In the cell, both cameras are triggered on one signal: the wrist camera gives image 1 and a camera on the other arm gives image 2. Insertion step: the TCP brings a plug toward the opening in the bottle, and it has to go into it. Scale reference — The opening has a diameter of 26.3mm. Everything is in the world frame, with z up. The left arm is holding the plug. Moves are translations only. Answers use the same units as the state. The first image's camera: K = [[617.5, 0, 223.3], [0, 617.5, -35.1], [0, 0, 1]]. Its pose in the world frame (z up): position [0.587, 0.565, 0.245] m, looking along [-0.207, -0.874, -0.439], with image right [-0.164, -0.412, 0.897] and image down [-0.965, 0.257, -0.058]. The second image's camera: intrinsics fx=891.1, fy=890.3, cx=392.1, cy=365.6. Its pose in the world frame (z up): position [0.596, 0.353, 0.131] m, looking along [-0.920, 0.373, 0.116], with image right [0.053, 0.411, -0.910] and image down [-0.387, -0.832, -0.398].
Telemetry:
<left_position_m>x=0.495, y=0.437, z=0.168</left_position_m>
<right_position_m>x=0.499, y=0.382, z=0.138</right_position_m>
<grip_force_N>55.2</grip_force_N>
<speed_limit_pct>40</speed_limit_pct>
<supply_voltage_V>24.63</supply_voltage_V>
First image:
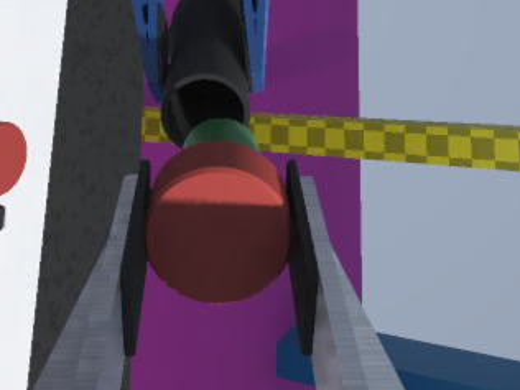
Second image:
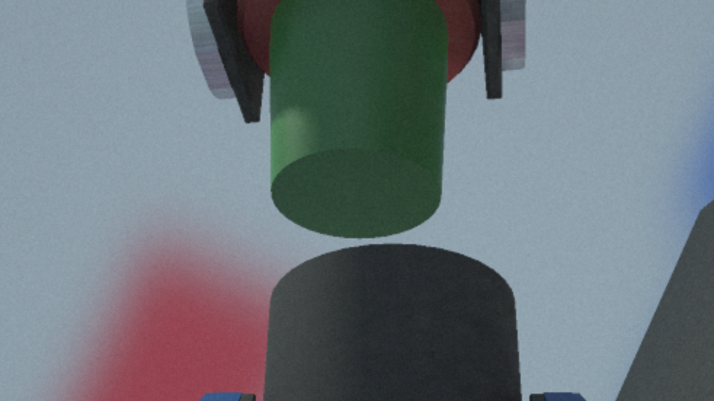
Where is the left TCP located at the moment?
x=0.495, y=0.437, z=0.168
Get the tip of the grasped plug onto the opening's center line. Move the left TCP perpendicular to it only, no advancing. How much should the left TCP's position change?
x=0.003, y=0.002, z=-0.004
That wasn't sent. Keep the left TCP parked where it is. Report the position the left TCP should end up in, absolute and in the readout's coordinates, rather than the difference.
x=0.495, y=0.437, z=0.168
